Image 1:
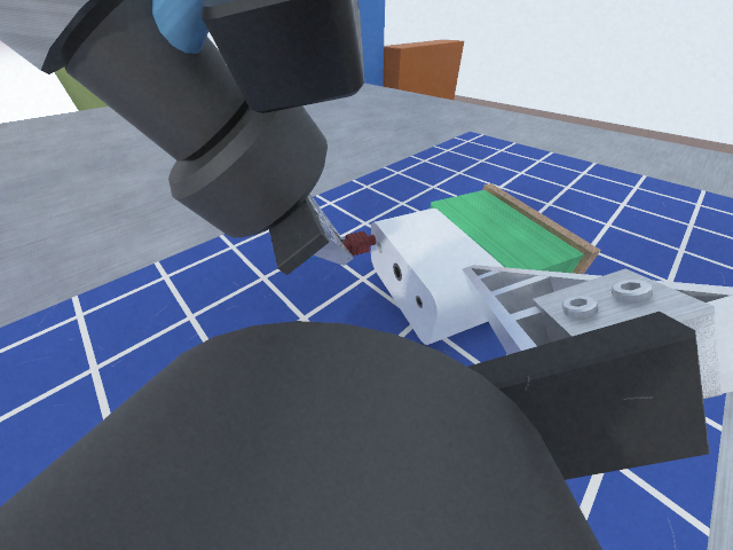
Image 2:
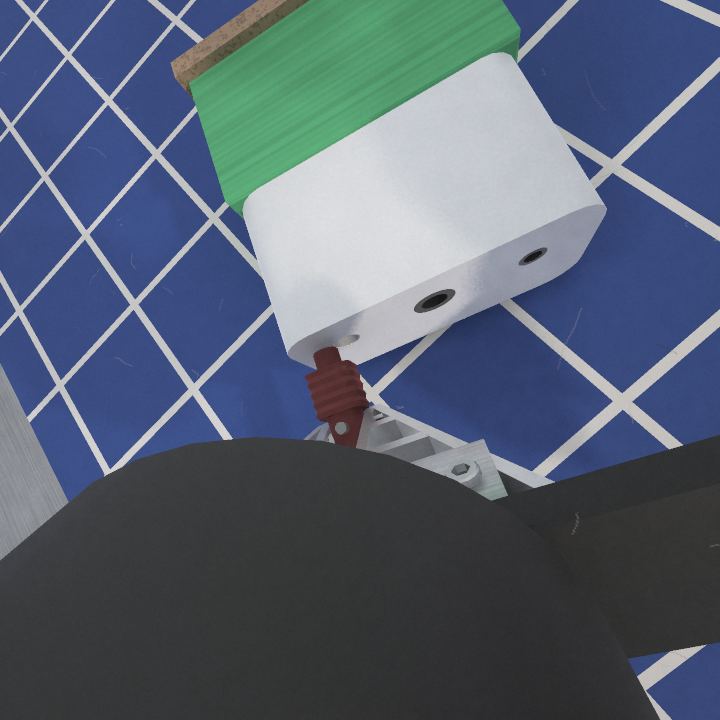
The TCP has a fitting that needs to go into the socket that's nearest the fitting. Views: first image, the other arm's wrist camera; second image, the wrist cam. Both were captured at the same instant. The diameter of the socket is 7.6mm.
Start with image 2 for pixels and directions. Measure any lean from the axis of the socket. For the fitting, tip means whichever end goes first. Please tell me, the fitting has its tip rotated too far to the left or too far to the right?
Too far to the right.
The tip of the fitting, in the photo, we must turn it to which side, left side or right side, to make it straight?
left
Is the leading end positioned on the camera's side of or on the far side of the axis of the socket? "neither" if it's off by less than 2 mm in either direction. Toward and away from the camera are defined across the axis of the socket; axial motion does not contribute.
neither
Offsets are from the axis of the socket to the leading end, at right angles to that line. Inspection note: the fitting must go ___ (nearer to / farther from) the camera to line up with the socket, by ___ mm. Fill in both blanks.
Farther from, 1.3 mm
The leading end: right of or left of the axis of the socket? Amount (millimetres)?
6.4 mm left
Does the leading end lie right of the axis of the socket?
no
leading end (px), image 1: (374,239)
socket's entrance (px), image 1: (379,247)
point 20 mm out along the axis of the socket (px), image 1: (350,255)
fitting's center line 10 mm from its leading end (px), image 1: (359,242)
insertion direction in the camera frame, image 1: [0.92, -0.27, 0.27]
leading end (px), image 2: (325,352)
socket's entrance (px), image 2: (346,341)
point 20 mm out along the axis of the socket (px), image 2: (371,409)
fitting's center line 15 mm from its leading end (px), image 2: (341,404)
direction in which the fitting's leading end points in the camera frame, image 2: [-0.30, -0.92, 0.26]
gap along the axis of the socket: 1.3 mm
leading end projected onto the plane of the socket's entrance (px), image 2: (323,347)
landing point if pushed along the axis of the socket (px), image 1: (376,239)
